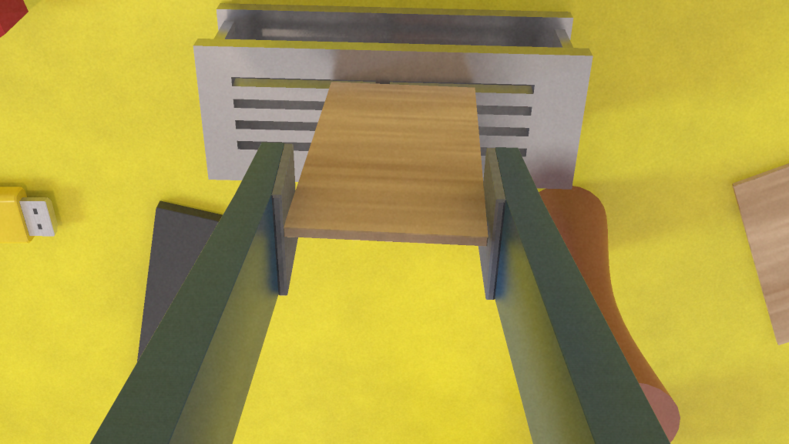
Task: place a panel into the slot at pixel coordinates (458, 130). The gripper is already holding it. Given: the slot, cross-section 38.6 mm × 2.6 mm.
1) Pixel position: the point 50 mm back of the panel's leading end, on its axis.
(392, 174)
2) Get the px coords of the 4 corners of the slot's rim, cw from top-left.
(388, 124), (529, 127), (528, 136), (388, 132)
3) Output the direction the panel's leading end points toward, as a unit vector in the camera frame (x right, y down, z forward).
[0.06, -0.51, 0.86]
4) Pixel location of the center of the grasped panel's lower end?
(402, 88)
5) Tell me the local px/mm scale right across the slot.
3.6
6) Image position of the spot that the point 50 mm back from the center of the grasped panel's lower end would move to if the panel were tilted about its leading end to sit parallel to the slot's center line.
(401, 181)
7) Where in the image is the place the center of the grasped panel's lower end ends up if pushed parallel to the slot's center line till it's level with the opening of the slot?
(402, 85)
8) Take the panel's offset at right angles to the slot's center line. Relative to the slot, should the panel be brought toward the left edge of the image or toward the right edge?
It should be brought toward the right edge.
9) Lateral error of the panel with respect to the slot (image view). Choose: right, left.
Left
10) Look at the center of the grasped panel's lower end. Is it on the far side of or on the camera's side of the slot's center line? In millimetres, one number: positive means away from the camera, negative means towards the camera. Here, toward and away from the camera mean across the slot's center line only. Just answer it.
-14
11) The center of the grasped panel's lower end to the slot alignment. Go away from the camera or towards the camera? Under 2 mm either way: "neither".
Away
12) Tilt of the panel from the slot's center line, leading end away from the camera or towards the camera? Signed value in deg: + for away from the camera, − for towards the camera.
2
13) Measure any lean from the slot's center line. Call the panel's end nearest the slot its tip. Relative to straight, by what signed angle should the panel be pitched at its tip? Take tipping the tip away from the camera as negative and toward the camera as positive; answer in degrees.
+2°
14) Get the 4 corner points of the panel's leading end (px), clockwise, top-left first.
(331, 81), (474, 87), (474, 94), (331, 88)
